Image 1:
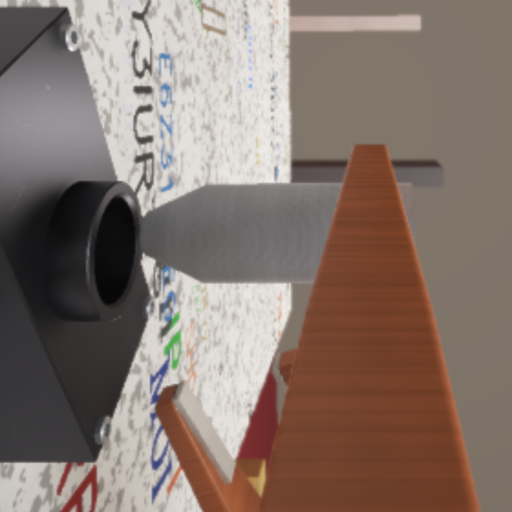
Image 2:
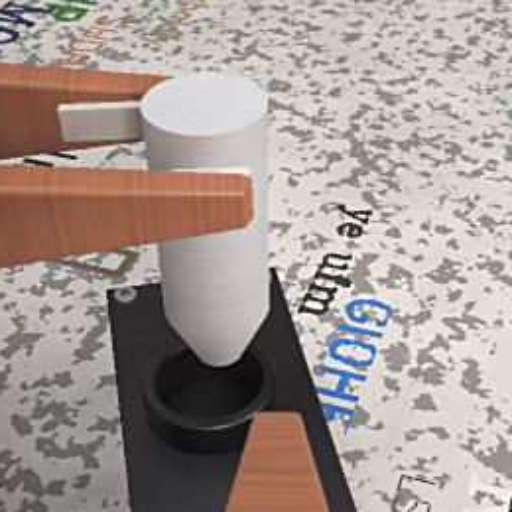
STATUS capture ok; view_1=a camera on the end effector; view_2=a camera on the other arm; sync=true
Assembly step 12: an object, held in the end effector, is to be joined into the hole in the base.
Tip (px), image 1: (148, 232)
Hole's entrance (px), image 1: (119, 249)
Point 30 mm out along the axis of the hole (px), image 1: (241, 249)
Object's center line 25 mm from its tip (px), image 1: (249, 232)
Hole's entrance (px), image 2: (208, 377)
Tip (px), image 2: (219, 350)
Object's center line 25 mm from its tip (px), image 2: (214, 269)
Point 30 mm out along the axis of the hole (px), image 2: (201, 283)
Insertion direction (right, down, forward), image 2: [0.00, 0.70, 0.72]
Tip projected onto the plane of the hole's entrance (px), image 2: (220, 369)
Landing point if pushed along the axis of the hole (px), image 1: (122, 232)
